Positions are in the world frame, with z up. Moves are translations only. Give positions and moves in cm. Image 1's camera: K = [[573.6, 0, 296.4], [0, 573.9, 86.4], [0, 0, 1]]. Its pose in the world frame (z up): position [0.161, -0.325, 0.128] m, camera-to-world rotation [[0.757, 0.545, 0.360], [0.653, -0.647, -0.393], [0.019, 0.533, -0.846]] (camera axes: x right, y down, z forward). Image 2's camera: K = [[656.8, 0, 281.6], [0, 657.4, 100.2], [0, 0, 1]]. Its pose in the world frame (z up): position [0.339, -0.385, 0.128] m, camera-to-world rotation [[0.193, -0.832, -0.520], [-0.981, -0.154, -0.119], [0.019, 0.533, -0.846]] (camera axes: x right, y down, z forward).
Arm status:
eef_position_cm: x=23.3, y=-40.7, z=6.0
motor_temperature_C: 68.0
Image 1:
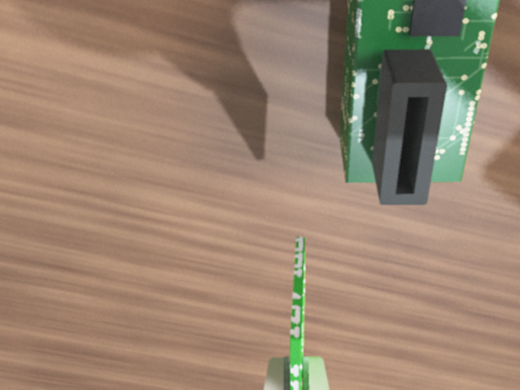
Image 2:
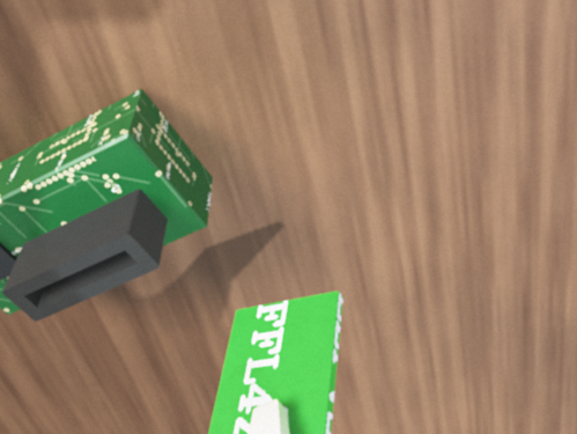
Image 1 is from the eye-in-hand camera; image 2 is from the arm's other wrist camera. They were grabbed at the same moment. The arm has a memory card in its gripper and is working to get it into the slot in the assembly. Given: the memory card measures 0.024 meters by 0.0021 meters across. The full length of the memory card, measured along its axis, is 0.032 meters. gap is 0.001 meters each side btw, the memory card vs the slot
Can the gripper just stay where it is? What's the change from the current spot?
x=0.0, y=0.0, z=0.0
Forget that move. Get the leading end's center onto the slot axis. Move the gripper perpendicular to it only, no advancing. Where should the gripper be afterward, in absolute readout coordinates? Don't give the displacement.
x=22.7, y=-36.4, z=6.0
